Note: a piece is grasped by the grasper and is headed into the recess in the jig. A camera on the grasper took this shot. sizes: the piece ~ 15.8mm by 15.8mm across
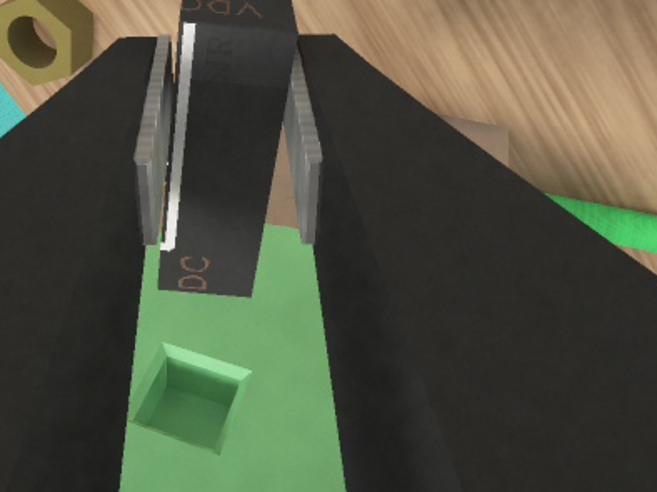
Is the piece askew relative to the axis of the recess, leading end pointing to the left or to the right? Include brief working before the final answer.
Leading end at (205, 261)
30 mm back along its center line: (223, 118)
If it were straight, that would be at (211, 115)
The difference has a component of 12.1 px to the right
At about 6.44 px/mm, that's 12.1 / 6.44 = 1.9 mm
Its back end leans asin(1.9 / 30) = 4° that way, so its leading end points to the left
Answer: left

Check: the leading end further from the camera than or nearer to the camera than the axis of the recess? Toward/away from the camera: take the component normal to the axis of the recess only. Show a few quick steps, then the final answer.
Leading end at (205, 261), recess at (188, 394)
Gap along the axis ≈ 38.0 mm
Pushed straight in, it lands at (199, 402)
Its miss has a component of 7.8 px nearer to the camera
Scale that way ≈ 4.2 px/mm
Offset = 7.8 / 4.2 = 1.9 mm
Answer: nearer

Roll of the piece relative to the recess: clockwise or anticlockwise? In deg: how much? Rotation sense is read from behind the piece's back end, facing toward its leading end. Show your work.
Across its leading end, its midline runs from (160, 257) to (249, 265)
Matched to the recess, that would run from (164, 247) to (247, 275)
So it's rolled about 19° anticlockwise
Answer: anticlockwise, 19°

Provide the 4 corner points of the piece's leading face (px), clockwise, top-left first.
(163, 227), (248, 235), (251, 298), (157, 290)

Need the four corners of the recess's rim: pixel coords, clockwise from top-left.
(166, 350), (241, 374), (214, 444), (132, 414)

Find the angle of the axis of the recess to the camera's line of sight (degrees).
38°

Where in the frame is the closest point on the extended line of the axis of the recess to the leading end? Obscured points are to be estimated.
(192, 253)
